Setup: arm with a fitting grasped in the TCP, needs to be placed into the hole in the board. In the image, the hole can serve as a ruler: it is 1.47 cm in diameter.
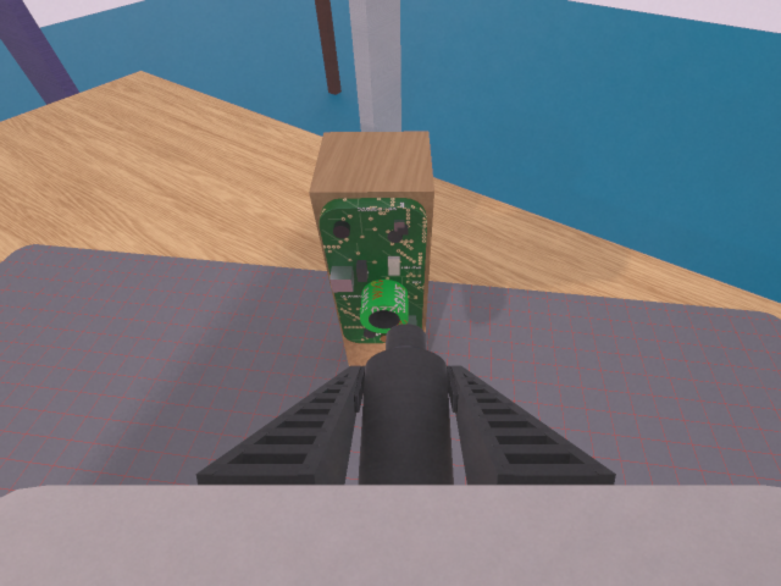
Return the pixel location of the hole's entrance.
(384, 319)
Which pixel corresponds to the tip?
(406, 335)
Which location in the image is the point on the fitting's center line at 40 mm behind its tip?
(406, 449)
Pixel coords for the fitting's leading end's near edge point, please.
(406, 323)
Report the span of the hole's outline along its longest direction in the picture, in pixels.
32 px
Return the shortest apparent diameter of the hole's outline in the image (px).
19 px
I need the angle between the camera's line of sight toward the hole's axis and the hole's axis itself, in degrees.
54 degrees
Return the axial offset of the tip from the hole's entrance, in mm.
28 mm
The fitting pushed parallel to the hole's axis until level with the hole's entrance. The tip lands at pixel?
(405, 276)
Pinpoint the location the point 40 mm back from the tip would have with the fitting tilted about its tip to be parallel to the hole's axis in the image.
(407, 449)
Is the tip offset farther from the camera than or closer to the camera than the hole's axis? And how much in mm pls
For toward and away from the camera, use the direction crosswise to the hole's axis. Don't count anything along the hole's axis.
Closer, 30 mm
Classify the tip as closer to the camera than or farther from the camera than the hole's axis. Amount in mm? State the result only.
Closer, 30 mm
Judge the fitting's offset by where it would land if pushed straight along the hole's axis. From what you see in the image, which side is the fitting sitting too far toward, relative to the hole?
The right
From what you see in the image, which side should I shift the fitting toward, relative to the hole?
The left
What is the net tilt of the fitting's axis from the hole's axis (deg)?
1 degree
